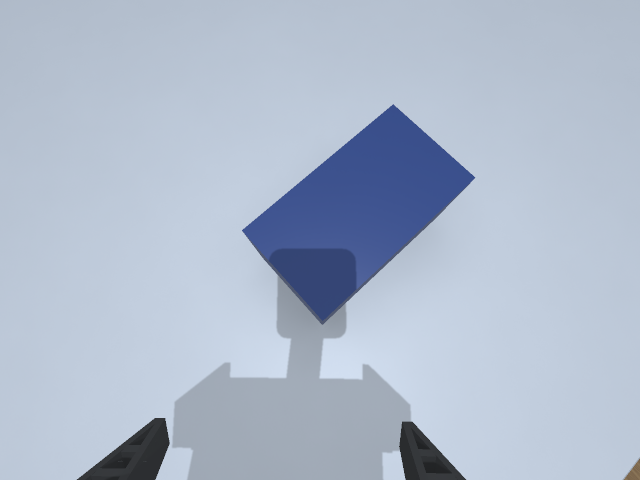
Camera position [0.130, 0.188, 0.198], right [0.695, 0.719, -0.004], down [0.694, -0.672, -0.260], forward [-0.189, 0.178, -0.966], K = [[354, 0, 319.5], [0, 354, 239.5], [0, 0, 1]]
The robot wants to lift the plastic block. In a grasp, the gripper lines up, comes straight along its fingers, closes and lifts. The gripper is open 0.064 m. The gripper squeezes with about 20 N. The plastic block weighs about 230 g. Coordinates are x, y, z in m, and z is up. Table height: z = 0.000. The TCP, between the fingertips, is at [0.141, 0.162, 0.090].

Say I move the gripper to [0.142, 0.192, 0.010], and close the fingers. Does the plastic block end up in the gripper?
No.

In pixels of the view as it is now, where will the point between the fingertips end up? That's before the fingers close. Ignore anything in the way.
[344, 346]

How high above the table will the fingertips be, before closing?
0.010 m

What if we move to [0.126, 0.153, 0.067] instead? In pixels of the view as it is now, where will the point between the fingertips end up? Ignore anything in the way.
[240, 400]

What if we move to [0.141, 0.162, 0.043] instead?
[295, 401]

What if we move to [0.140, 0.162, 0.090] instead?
[280, 428]
